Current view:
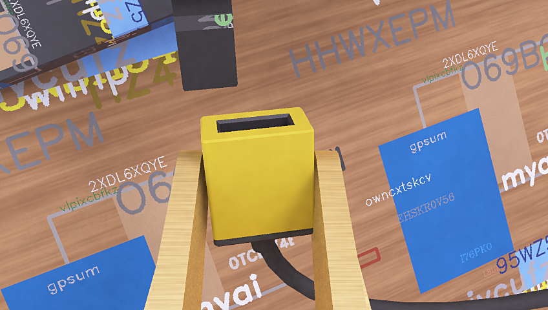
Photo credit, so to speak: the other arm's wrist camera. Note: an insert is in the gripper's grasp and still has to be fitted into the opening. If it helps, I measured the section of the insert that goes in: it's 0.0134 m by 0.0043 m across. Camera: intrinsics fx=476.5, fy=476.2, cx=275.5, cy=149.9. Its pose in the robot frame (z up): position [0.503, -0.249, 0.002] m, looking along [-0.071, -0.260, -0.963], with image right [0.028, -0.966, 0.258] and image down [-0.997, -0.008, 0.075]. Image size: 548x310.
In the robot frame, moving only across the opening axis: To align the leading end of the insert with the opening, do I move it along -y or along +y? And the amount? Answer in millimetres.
-y, 6.2 mm
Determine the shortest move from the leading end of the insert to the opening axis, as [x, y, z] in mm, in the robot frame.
[-8.3, -6.2, 24.3]
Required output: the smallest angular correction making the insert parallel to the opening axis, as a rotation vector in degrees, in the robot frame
[0, 0, 0]
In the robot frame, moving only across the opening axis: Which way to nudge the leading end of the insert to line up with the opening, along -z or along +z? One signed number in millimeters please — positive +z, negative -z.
+24.3
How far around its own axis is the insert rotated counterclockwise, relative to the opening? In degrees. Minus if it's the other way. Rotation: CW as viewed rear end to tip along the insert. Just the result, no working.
+1
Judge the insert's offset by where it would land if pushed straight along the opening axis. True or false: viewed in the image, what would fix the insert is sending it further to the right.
True
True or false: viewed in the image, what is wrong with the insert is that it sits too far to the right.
False
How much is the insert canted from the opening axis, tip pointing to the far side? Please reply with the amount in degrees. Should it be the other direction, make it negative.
0
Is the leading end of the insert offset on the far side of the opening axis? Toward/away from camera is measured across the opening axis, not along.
Yes
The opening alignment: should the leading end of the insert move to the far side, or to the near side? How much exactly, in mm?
Near side, 24.8 mm
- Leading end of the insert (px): x=210, y=86
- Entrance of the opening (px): x=254, y=122
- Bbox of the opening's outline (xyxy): [219, 114, 291, 131]
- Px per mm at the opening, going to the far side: 2.0
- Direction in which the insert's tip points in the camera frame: [0.04, 0.89, 0.46]
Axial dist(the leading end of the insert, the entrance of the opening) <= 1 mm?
Yes
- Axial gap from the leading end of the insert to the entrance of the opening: 0.2 mm
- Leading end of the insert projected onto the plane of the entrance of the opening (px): x=210, y=86
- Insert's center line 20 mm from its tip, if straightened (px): x=201, y=3
